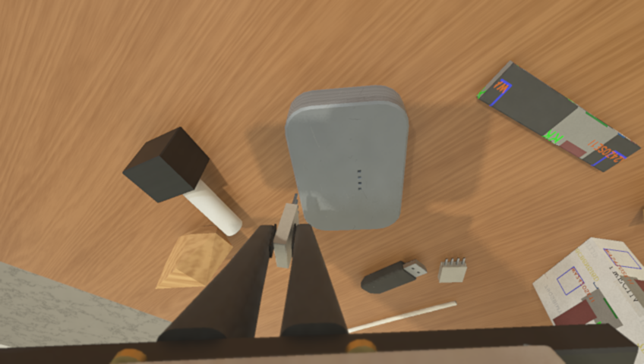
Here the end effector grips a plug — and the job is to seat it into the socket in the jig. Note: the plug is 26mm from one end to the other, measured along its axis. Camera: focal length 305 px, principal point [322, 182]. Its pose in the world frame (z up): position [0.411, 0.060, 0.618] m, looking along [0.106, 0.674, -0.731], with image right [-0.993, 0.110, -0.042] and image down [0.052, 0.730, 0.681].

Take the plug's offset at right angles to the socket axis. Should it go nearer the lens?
Yes
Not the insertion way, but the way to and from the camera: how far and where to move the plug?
1.8 mm closer to the camera
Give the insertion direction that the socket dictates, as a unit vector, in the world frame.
[0.00, 0.00, -1.00]
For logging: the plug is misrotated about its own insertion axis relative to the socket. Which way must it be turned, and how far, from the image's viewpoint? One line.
counterclockwise 7 degrees
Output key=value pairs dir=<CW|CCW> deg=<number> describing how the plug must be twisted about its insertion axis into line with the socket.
dir=CCW deg=7
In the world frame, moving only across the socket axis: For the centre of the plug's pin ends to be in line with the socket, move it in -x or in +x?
-x
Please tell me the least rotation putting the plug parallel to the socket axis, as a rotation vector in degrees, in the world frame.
[-1, -7, 0]
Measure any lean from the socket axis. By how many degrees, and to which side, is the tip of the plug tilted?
7° to the right
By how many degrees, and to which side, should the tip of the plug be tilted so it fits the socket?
7° to the left
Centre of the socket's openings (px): [359, 180]
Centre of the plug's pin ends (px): [297, 203]
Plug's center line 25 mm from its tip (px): [281, 253]
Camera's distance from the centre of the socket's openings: 13.6 cm
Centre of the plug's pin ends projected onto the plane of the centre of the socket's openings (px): [300, 181]
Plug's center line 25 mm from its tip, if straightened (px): [290, 254]
